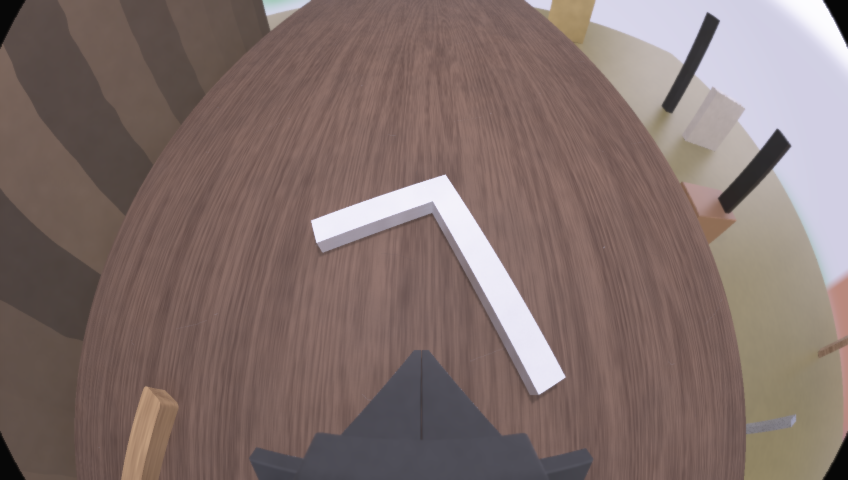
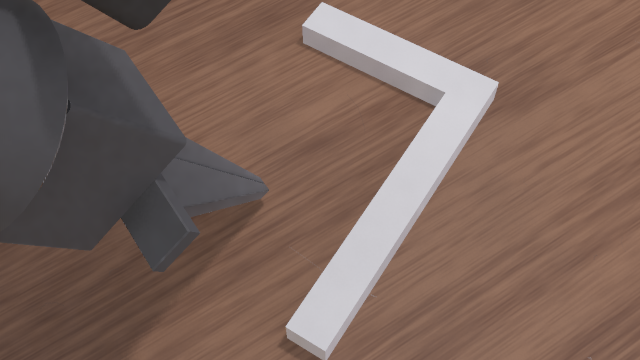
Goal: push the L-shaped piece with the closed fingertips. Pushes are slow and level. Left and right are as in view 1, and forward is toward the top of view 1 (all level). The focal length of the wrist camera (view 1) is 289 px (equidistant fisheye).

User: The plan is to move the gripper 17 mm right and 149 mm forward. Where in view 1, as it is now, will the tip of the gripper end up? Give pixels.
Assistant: (444, 153)

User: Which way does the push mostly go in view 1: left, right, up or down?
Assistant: up

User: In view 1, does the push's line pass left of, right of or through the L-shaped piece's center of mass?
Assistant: Left of it

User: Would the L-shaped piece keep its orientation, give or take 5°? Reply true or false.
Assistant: false
